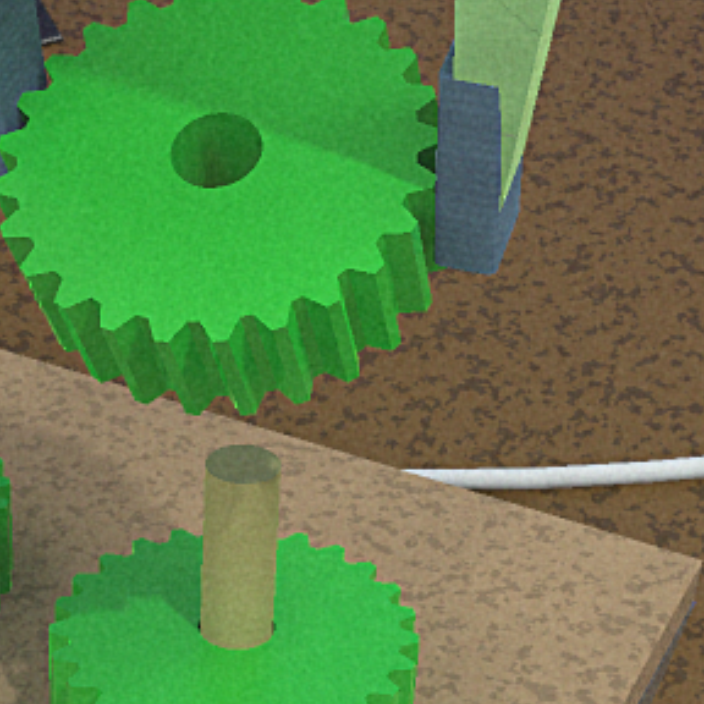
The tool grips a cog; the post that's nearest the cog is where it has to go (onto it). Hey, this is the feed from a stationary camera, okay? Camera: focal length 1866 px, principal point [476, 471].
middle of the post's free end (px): [243, 463]
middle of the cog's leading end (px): [242, 231]
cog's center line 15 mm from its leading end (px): [221, 165]
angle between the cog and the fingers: 17°
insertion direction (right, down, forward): [-0.10, 0.85, 0.52]
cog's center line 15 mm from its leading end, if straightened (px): [246, 130]
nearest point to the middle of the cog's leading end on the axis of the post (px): [253, 219]
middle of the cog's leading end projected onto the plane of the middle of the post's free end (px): [233, 478]
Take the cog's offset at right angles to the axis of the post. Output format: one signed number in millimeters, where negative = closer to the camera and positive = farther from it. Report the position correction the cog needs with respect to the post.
4
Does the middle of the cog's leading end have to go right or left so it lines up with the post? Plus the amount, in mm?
right, 1 mm
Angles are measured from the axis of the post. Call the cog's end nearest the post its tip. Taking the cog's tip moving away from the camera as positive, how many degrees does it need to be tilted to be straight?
-30°
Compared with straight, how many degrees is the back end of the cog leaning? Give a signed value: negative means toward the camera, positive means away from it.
-30°
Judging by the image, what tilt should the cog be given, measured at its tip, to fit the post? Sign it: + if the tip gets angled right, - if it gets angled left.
-12°
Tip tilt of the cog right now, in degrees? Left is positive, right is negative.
-12°
